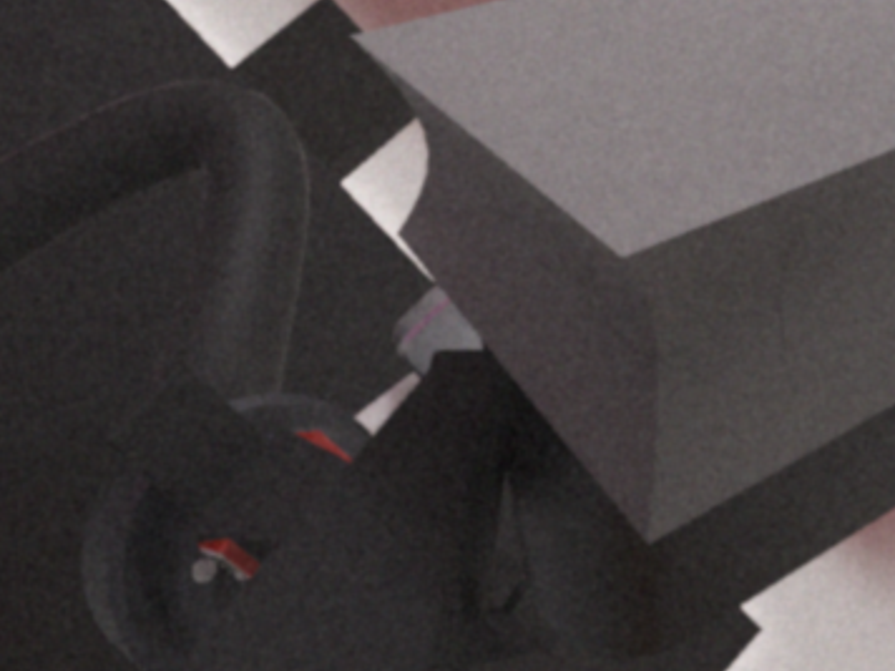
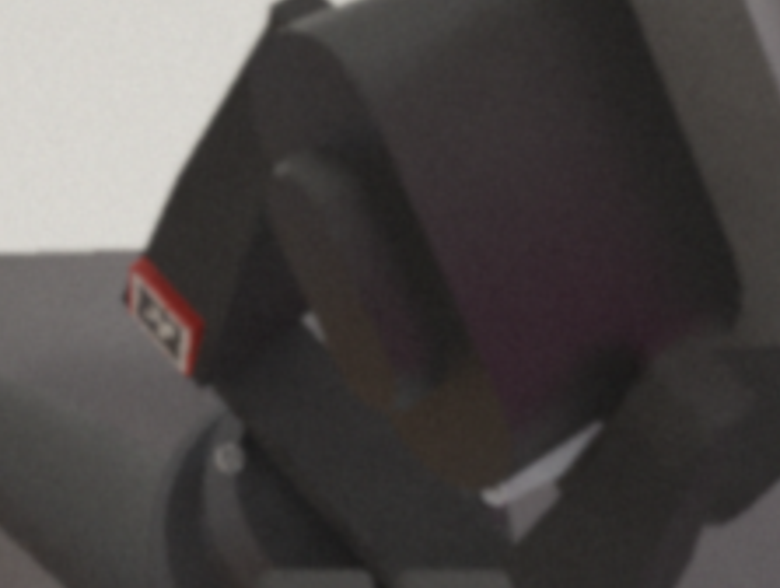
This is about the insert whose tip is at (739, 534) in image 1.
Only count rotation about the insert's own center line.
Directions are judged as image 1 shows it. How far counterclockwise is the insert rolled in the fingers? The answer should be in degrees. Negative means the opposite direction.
31
